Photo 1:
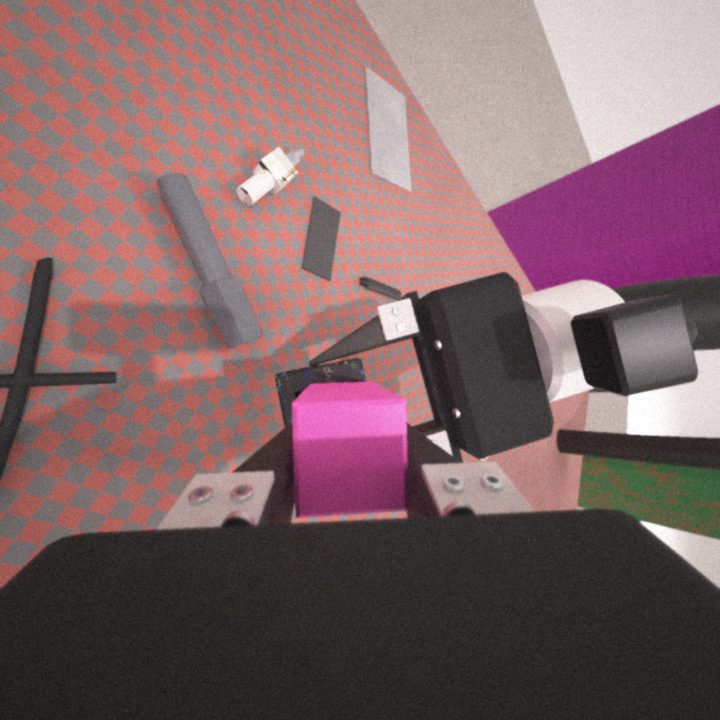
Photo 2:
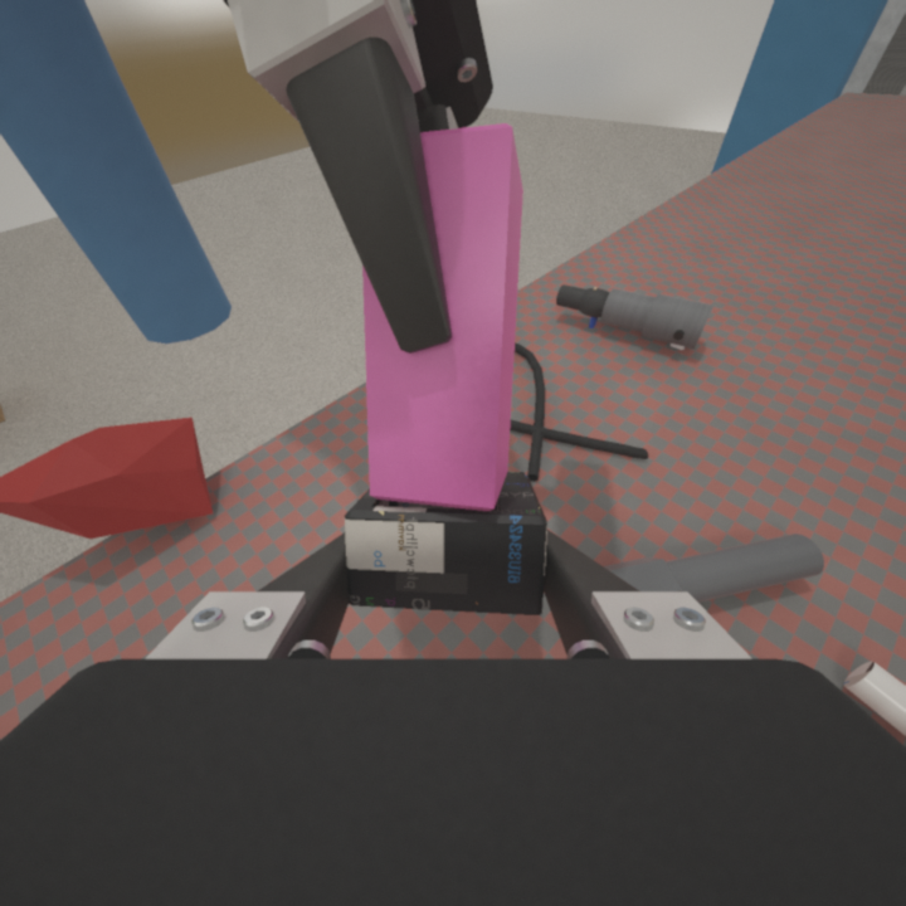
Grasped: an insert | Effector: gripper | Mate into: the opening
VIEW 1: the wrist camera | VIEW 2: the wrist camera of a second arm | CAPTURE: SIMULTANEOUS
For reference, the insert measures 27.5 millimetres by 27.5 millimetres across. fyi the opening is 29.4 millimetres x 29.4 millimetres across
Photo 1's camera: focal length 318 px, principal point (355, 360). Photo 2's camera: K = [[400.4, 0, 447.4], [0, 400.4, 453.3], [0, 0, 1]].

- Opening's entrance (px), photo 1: (331, 417)
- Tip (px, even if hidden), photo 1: (342, 412)
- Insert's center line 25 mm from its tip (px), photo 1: (344, 423)
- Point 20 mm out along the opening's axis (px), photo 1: (329, 427)
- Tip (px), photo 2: (445, 486)
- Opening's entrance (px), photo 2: (441, 489)
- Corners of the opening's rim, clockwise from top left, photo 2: (397, 473), (496, 476), (500, 510), (371, 506)
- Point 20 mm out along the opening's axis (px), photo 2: (441, 413)
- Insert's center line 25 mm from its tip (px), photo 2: (447, 384)
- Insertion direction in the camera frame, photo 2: [0.00, 0.98, 0.20]
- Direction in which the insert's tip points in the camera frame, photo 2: [-0.02, 0.97, 0.25]
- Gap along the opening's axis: 2 mm
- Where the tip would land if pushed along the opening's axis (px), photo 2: (445, 495)
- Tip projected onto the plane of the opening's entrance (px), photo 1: (342, 411)
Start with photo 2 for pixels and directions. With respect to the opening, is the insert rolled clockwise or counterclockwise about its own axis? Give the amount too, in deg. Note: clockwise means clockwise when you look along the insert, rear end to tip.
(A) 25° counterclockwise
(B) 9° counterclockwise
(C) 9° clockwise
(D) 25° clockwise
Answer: C
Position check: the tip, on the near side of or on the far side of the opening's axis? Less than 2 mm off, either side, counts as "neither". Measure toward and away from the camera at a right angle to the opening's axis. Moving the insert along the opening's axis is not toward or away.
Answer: Near side
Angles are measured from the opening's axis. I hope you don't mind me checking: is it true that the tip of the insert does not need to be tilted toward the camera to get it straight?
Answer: No
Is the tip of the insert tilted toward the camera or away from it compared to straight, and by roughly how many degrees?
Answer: Away from the camera, 3°
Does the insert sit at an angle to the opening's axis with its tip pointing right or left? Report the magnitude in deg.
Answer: 1° left
